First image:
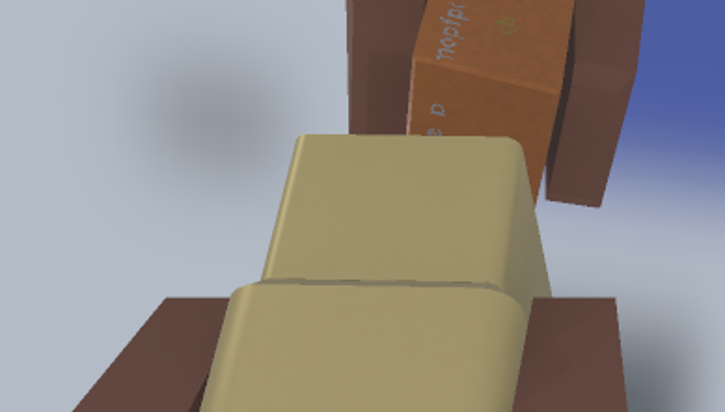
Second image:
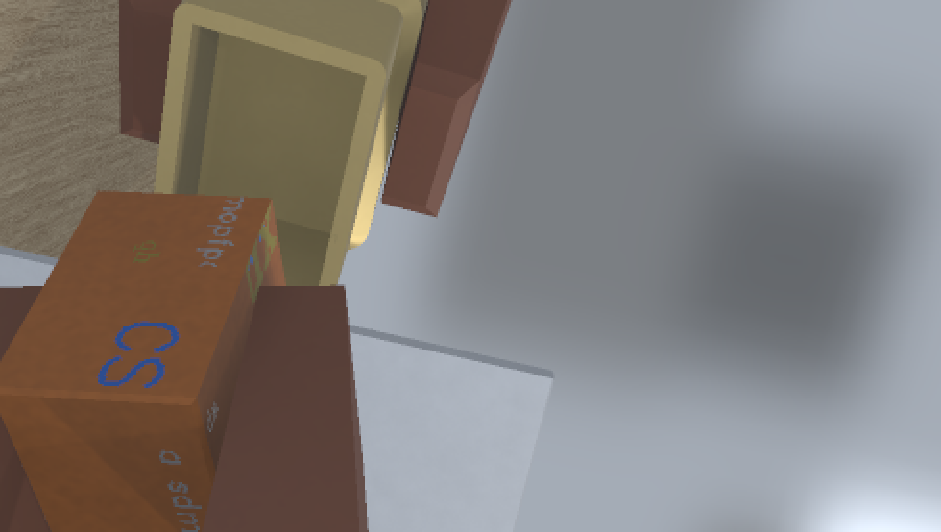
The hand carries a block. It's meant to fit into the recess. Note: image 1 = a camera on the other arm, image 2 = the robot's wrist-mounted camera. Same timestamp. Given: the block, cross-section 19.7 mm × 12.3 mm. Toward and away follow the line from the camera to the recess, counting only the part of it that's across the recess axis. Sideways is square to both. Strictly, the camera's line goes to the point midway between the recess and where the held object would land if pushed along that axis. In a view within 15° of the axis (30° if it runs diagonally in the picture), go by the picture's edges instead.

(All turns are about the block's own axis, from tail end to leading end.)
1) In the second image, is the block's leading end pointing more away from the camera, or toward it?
away
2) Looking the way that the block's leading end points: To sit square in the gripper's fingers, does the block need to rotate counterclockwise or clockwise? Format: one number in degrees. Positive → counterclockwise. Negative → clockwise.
-0.5
